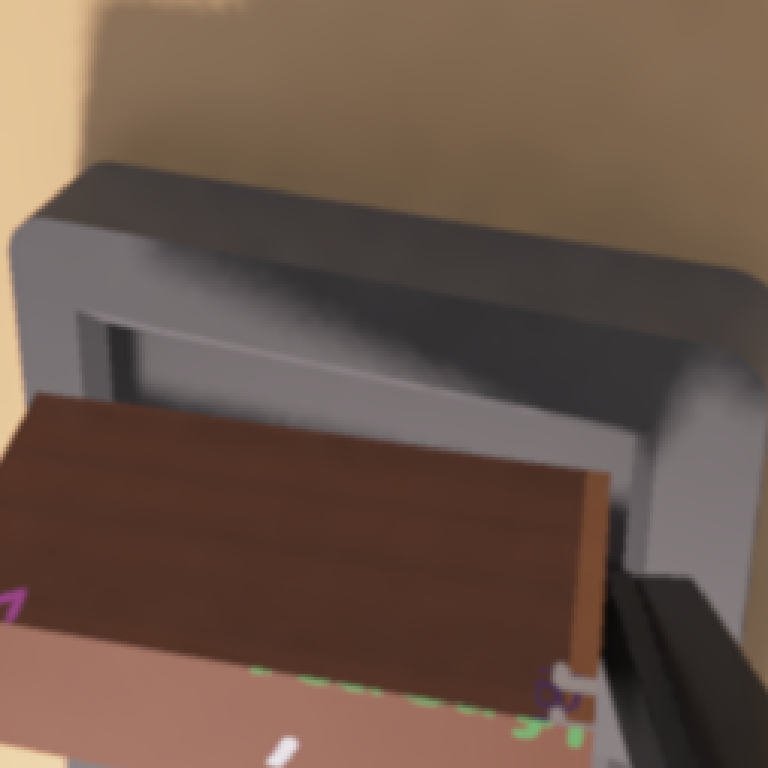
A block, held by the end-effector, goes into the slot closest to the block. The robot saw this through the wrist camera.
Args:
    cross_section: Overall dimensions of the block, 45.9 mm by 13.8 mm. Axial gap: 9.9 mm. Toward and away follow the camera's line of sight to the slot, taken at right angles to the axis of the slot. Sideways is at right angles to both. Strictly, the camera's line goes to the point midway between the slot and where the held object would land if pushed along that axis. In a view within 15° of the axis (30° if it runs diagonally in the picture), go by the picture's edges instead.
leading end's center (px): [313, 493]
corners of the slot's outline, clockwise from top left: [95, 332], [630, 450], [616, 612], [108, 478]
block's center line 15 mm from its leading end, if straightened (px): [236, 621]
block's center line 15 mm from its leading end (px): [267, 647]

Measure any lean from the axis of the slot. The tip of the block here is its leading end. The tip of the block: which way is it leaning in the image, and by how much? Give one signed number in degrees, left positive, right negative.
11°

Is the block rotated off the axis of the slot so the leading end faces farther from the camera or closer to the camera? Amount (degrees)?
3° closer

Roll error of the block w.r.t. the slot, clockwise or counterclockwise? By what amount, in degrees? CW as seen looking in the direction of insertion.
1° clockwise
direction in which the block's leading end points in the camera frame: [0.24, -0.50, 0.83]
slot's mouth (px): [344, 466]

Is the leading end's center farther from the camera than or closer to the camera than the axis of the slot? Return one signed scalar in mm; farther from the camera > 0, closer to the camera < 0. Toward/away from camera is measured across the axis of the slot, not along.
-4.7
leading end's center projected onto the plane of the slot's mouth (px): [355, 423]
